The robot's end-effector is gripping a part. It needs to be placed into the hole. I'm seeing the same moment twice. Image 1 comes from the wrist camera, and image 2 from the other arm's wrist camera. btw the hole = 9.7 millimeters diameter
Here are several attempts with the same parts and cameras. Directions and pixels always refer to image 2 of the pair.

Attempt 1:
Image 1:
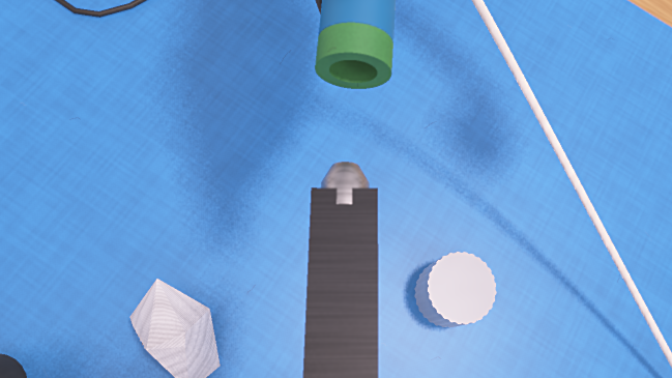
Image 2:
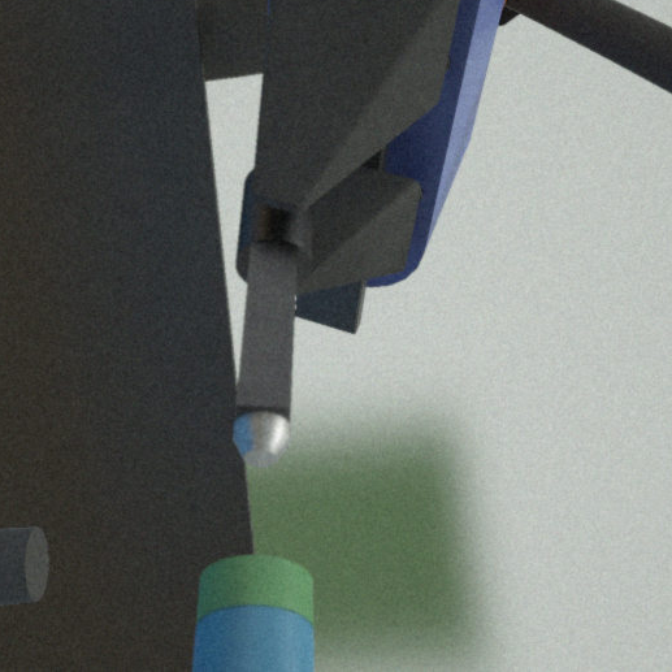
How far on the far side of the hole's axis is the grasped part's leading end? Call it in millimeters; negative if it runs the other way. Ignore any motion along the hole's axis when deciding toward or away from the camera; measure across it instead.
0.0
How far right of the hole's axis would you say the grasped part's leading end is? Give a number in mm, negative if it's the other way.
0.1
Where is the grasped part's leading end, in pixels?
x=260, y=458
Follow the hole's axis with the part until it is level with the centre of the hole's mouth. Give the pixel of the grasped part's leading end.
x=256, y=582
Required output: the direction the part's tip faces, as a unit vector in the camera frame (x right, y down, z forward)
[-0.04, 0.76, -0.65]

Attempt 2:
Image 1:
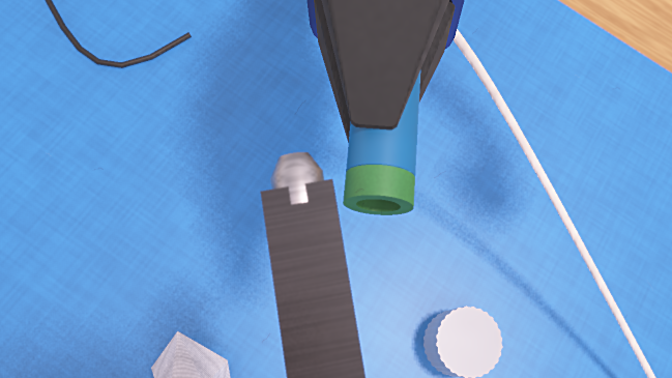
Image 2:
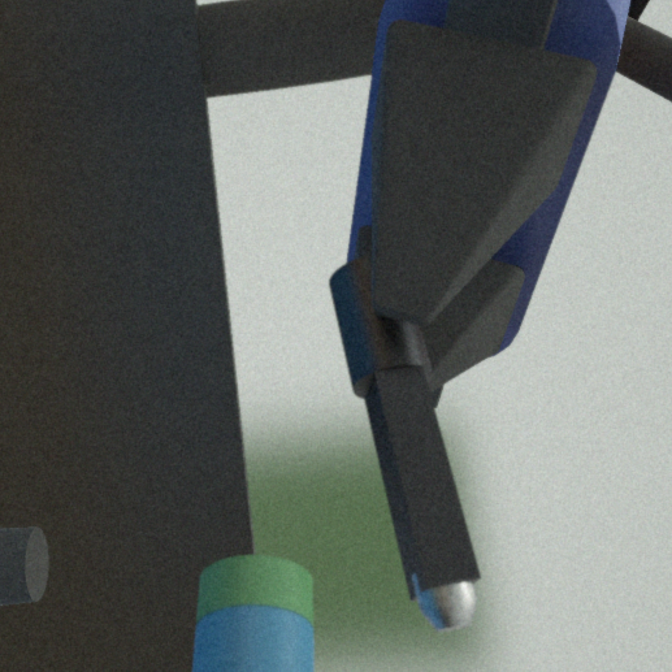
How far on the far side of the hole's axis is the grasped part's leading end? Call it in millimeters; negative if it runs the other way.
19.6
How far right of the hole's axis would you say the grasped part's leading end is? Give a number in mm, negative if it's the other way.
28.1
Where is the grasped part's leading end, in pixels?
x=454, y=628
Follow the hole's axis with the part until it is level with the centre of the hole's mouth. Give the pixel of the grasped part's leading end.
x=455, y=634
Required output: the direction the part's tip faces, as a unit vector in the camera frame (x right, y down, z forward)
[0.16, 0.87, -0.48]
